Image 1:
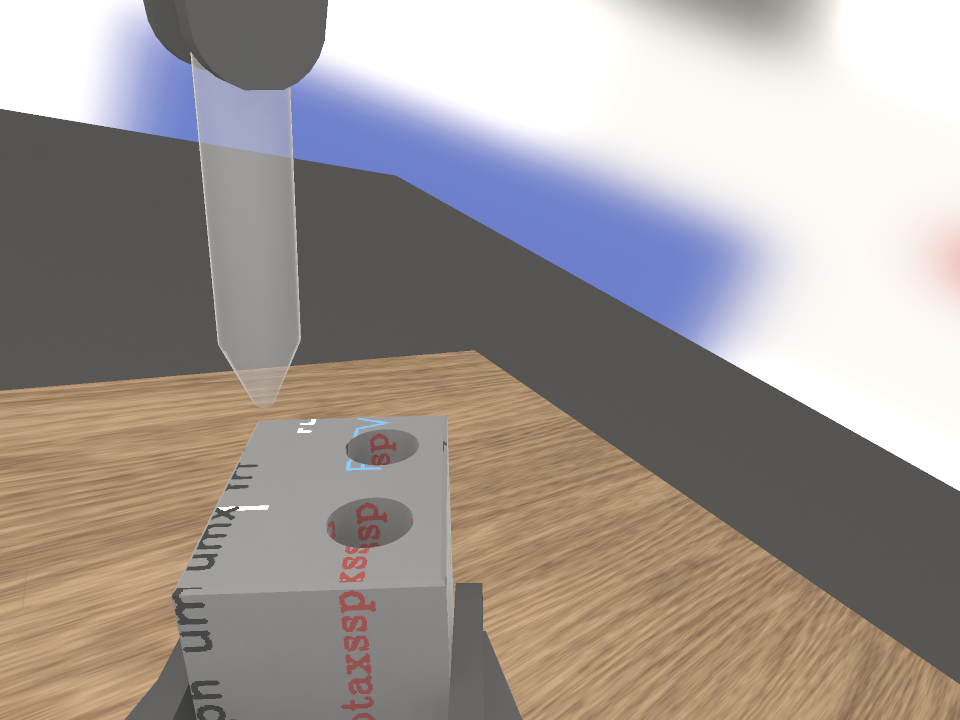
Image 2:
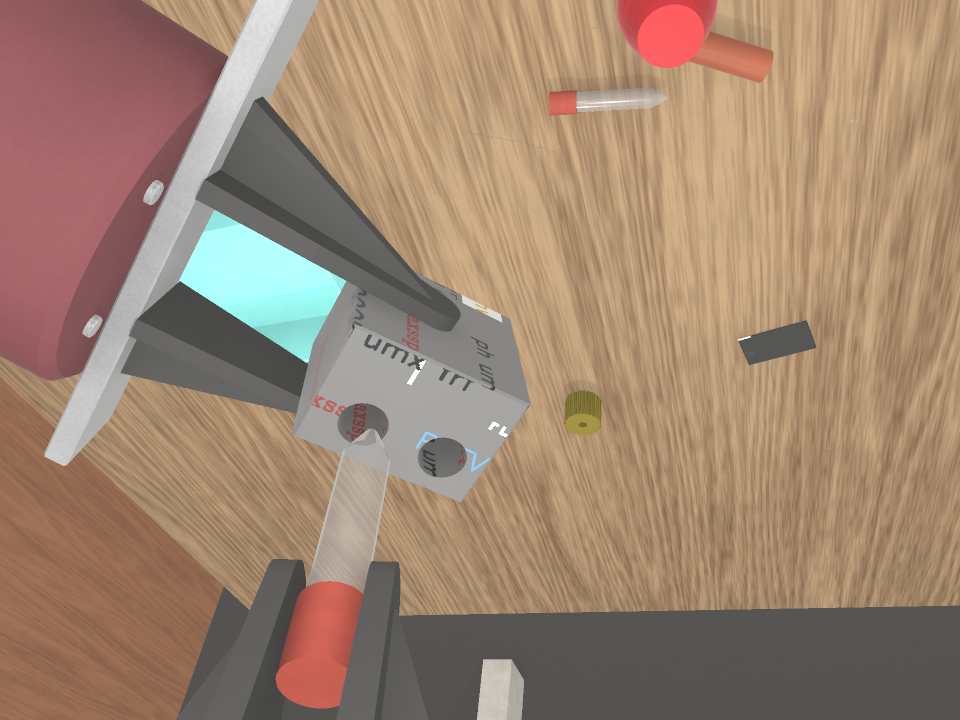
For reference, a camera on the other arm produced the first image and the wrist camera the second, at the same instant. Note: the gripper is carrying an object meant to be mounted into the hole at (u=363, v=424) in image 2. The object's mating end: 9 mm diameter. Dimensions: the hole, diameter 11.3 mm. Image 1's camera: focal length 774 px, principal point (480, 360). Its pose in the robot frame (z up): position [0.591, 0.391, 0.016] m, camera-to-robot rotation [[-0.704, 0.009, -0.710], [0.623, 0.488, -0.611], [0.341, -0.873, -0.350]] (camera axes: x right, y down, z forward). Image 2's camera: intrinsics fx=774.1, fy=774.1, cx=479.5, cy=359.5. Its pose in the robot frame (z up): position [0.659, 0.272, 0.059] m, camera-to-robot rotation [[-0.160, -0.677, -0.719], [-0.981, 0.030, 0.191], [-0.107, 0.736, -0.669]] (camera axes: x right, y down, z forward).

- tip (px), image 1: (264, 402)
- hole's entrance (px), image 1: (370, 521)
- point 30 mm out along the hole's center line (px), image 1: (352, 302)
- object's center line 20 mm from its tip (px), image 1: (252, 238)
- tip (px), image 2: (371, 433)
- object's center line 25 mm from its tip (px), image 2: (351, 524)
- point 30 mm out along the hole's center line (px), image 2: (354, 515)
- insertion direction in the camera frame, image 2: [-0.08, -0.49, 0.87]
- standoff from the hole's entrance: 19 mm
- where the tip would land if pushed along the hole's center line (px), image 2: (375, 383)
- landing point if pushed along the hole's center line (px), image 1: (282, 535)
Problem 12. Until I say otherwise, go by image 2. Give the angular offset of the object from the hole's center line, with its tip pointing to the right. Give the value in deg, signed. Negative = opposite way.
5
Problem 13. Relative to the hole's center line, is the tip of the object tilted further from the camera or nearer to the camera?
nearer
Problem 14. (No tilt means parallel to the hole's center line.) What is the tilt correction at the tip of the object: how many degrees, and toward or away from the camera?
3° away from the camera
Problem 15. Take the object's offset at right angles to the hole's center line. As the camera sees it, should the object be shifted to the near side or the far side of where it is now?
the far side
